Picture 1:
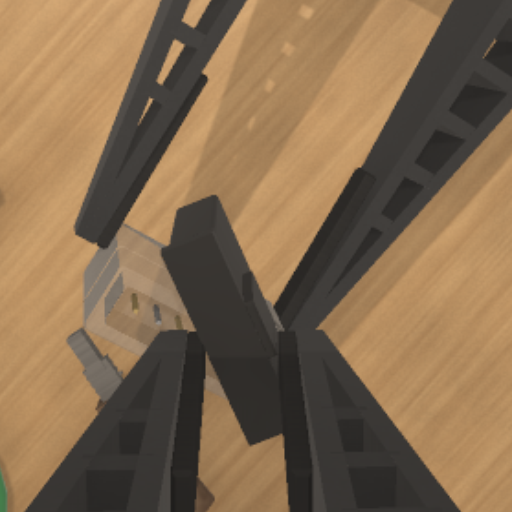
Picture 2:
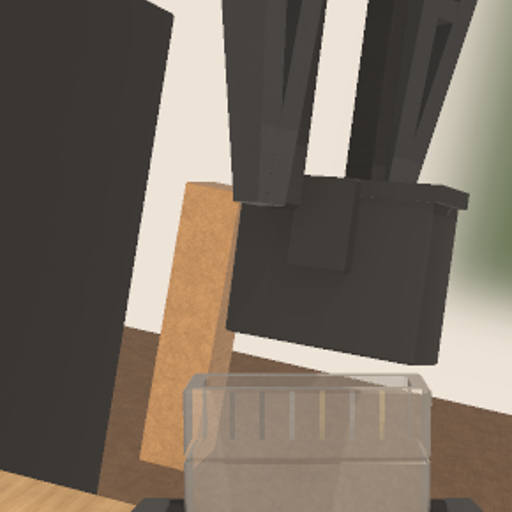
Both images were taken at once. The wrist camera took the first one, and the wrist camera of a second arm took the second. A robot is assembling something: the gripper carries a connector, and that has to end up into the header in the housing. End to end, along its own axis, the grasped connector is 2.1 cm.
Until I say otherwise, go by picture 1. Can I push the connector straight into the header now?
No. Swing the connector's tail end 8 deg right and 3 deg farther from the camera, pivoting on its leading end. Turn it 35 deg counterclockwise, as seen from its tail end. Shift the connector 8.6 mm left and 10.9 mm farther from the camera. Then slide it straight in.

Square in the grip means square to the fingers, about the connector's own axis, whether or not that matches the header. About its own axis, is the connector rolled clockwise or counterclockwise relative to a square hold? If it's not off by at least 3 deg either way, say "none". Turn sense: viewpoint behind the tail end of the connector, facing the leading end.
Counterclockwise
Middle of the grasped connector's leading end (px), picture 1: (232, 283)
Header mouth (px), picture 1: (193, 344)
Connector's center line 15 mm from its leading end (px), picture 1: (231, 324)
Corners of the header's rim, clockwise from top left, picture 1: (127, 285), (279, 363), (256, 399), (102, 323)
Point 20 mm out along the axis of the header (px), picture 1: (208, 405)
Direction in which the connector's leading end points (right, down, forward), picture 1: [-0.03, -0.22, 0.98]
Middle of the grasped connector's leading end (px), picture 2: (326, 347)
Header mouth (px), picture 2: (307, 381)
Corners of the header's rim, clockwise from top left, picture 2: (207, 376), (407, 376), (412, 386), (201, 386)
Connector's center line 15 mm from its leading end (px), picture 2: (342, 227)
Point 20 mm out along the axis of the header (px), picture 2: (307, 238)
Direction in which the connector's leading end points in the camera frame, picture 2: [-0.13, 0.99, 0.04]
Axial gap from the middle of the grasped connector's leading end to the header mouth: 7.1 mm
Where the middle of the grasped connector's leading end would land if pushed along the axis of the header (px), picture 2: (326, 403)
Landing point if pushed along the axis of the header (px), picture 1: (226, 266)

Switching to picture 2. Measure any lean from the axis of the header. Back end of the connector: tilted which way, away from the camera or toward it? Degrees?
Away from the camera, 5°

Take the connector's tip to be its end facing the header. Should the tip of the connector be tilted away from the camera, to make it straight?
Yes
